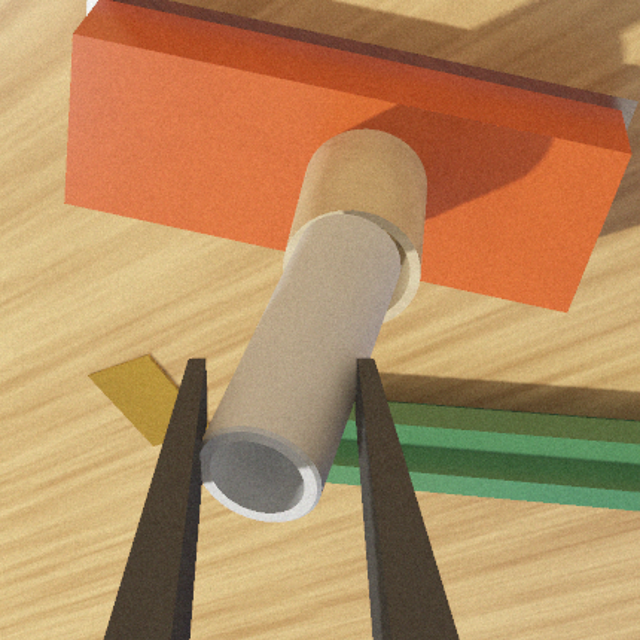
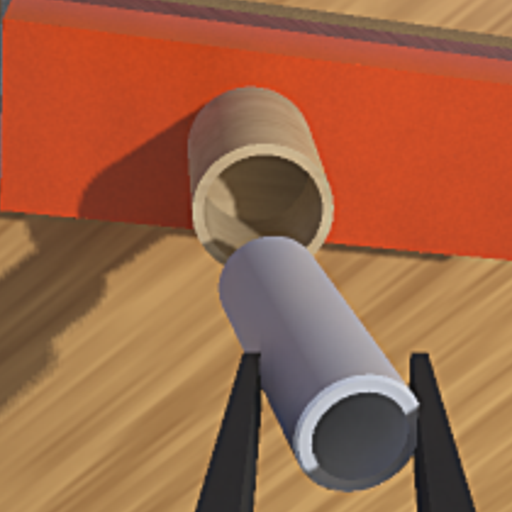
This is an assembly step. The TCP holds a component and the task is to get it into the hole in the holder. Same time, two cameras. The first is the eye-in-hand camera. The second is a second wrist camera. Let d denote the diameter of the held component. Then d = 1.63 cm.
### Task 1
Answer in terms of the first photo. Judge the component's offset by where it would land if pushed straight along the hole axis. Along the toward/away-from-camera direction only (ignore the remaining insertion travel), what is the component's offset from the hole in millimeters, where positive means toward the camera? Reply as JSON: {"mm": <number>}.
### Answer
{"mm": 8}
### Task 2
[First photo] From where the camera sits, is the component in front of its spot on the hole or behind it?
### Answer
in front
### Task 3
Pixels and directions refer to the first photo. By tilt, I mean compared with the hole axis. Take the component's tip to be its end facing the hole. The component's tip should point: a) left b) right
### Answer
a
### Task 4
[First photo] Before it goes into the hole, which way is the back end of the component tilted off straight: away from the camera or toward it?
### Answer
The back end is tilted 4.2° away from the camera.
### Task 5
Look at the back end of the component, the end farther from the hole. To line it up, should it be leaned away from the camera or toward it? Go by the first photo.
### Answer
Toward it
